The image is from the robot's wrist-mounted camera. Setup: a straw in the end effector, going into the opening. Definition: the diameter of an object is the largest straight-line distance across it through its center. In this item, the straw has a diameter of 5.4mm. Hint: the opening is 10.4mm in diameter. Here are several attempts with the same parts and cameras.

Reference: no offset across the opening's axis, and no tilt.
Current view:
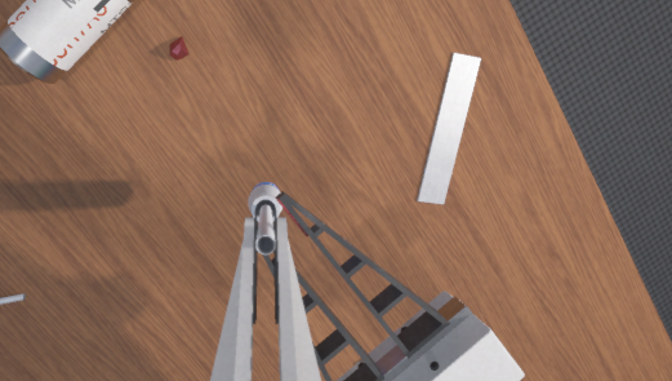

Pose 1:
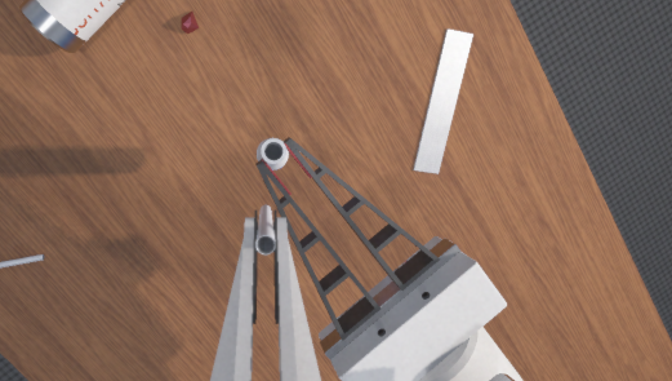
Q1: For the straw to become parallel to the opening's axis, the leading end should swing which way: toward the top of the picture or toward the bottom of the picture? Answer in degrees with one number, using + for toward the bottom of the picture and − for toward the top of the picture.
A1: 0
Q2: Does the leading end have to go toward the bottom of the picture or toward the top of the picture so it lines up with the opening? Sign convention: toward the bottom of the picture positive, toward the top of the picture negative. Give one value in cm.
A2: -3.02
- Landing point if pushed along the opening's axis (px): (265, 205)
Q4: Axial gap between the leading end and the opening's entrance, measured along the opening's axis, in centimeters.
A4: Can't tell exactly from nearly end-on: probably 1.60 to 4.30 cm. A look from the side would help.

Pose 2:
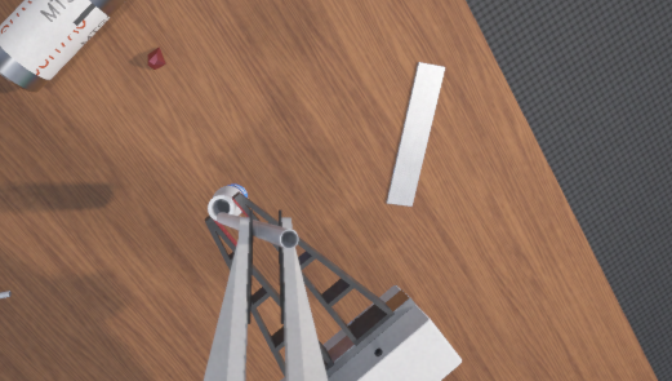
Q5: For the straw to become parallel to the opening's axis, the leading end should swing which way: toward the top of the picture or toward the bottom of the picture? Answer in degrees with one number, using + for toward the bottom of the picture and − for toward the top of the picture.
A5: -2
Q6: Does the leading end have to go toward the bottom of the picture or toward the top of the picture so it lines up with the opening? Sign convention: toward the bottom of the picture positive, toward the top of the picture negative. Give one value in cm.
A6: -0.25
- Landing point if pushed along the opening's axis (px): (226, 212)
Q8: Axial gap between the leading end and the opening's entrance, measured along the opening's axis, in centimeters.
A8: Can't tell exactly from nearly end-on: probably 1.70 to 4.40 cm. A look from the side would help.

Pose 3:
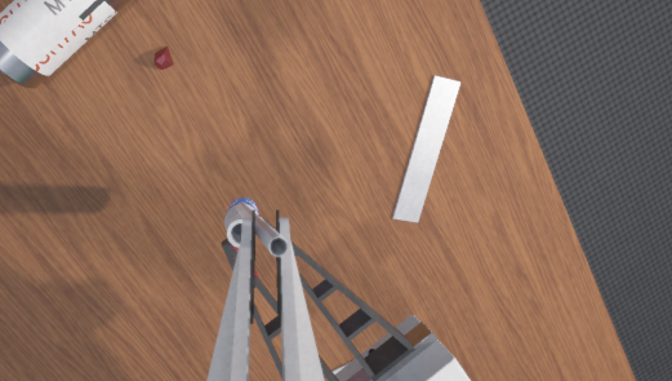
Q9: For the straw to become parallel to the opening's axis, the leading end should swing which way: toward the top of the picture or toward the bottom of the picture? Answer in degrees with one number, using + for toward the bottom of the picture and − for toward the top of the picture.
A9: 1
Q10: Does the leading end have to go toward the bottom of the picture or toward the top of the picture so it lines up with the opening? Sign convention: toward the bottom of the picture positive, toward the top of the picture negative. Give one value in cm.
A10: 1.36
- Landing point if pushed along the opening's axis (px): (242, 206)
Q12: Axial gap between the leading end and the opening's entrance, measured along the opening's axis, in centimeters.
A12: Can't tell exactly from nearly end-on: probably 0.00 to 2.10 cm. A look from the side would help.

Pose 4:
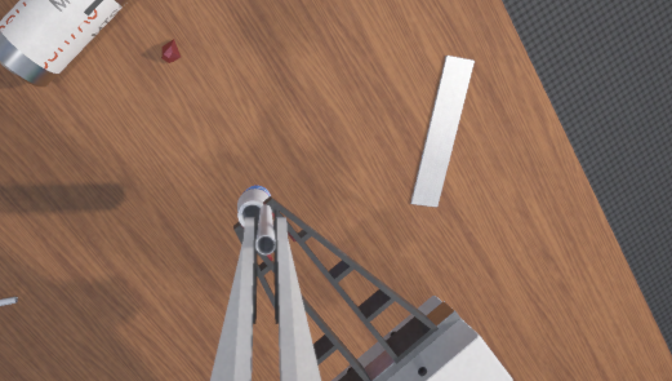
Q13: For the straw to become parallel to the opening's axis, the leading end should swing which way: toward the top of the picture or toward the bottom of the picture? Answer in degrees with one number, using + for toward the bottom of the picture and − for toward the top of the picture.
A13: 0
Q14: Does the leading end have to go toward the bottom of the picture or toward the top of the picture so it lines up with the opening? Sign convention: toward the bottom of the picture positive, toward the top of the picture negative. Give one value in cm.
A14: 0.26
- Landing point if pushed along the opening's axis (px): (265, 209)
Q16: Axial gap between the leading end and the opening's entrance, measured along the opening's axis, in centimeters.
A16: Can't tell exactly from nearly end-on: probably 0.00 to 1.60 cm. A look from the side would help.
